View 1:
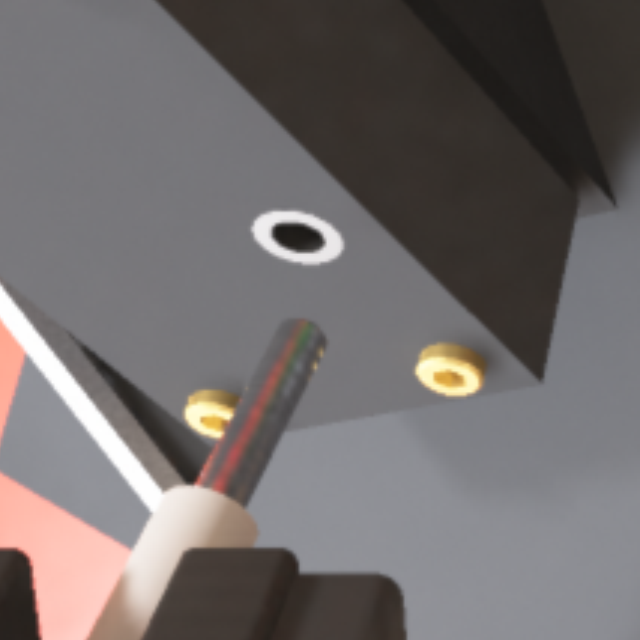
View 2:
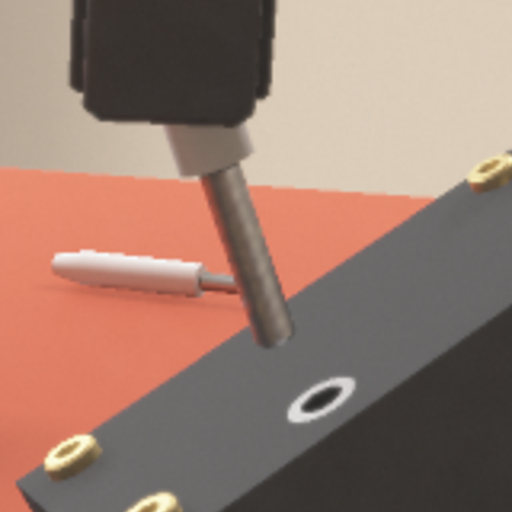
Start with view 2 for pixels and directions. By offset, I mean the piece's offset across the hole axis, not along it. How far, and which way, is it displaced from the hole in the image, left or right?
1.1 mm left
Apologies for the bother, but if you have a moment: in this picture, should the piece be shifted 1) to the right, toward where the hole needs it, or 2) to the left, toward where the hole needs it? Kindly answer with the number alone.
1
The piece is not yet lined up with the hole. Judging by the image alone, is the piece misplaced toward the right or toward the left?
Toward the left
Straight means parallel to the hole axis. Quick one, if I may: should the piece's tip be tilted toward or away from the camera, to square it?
Away
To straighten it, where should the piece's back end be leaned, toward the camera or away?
It should be leaned toward the camera.
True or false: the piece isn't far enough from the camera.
True
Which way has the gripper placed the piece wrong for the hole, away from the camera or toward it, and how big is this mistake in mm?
Toward the camera, 2.3 mm.
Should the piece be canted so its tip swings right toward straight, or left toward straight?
Right
